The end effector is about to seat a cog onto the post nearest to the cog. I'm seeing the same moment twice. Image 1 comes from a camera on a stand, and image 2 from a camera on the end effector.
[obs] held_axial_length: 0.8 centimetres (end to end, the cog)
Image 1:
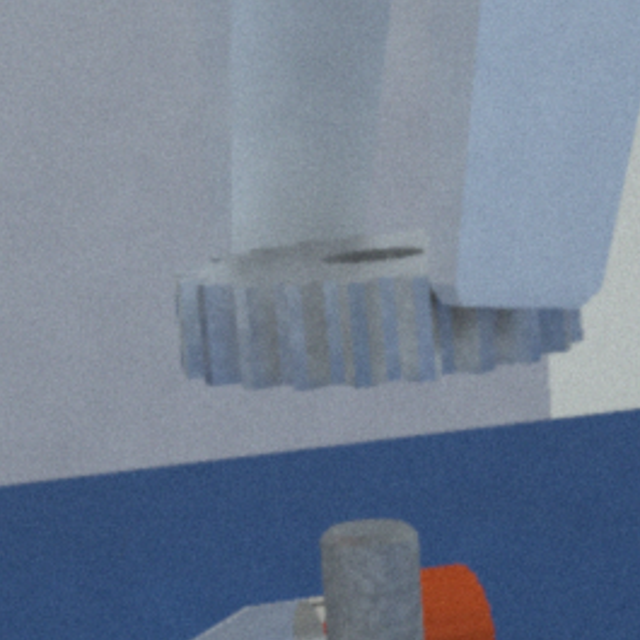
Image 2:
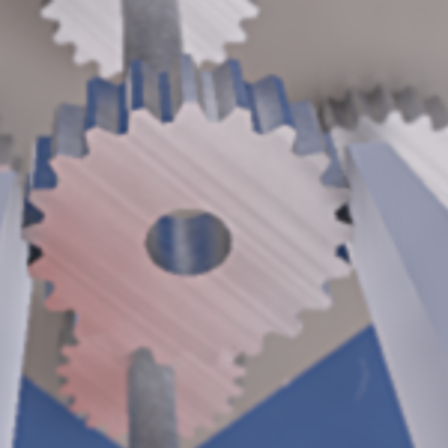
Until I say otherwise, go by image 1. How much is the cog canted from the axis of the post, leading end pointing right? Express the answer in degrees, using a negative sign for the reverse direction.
+1

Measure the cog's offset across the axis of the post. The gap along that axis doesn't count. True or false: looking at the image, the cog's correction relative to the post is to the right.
False

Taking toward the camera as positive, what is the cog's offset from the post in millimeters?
1.7 mm

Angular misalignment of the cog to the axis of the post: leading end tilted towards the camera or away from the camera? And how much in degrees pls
away, 1 degree

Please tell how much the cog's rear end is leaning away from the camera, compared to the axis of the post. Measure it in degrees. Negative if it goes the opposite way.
-1

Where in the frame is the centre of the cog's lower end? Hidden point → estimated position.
(380, 352)

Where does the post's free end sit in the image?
(368, 527)

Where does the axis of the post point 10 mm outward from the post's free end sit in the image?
(361, 411)

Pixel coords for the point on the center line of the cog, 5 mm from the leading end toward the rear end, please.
(375, 293)

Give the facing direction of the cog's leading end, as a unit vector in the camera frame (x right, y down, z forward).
[0.11, 0.97, 0.21]

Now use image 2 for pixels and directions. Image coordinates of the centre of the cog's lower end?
(183, 186)

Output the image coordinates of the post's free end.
(156, 109)

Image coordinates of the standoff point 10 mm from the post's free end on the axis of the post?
(159, 163)

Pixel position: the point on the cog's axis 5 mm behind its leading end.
(186, 220)

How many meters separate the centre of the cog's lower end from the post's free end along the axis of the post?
0.0151 m

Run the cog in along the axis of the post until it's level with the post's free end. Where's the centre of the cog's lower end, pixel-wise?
(175, 102)

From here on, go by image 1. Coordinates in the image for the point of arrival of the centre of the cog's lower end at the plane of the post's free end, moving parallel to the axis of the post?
(390, 530)
